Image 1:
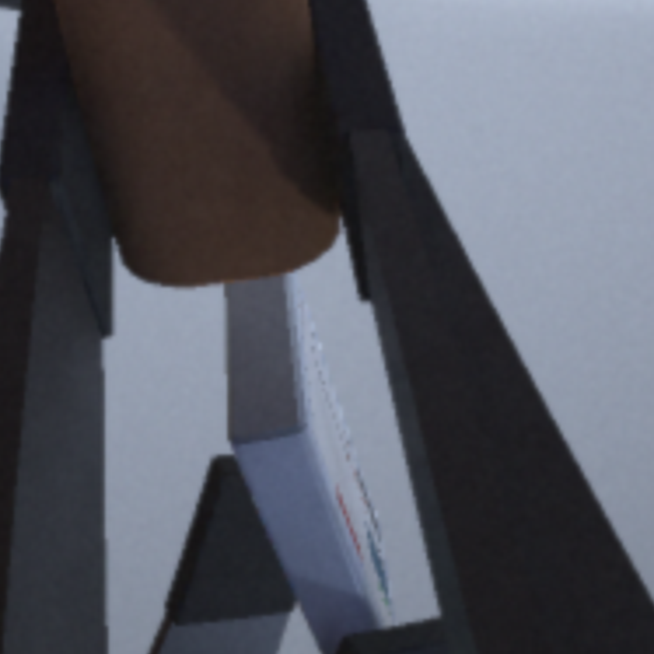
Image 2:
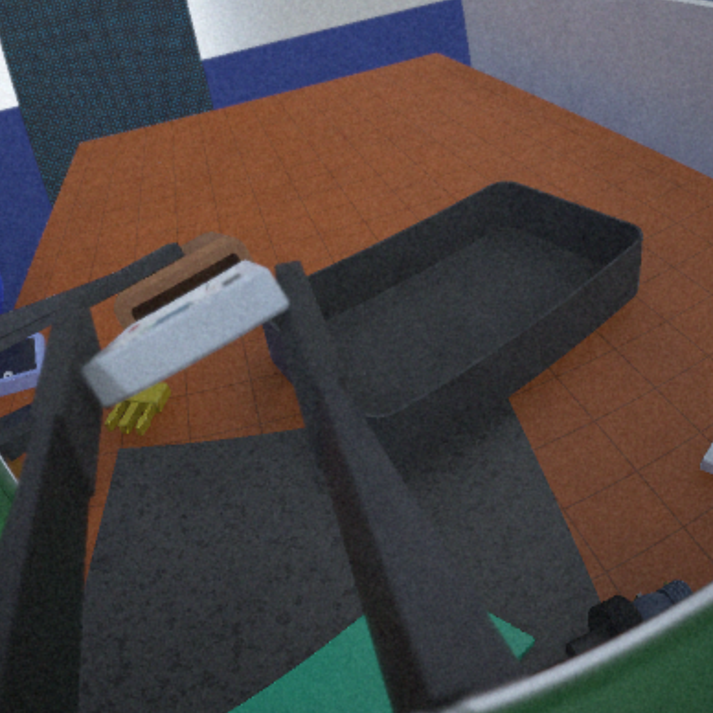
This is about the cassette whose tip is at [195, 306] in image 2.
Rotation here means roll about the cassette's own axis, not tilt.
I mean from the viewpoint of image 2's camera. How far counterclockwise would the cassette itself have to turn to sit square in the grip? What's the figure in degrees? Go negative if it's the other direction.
-22
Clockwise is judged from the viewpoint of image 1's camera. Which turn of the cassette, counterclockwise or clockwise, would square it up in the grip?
counterclockwise
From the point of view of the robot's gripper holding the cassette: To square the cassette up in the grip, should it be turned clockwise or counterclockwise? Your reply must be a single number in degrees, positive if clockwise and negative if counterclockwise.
22
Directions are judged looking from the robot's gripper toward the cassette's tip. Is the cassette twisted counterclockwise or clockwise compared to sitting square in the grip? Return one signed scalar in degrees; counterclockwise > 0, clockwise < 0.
22
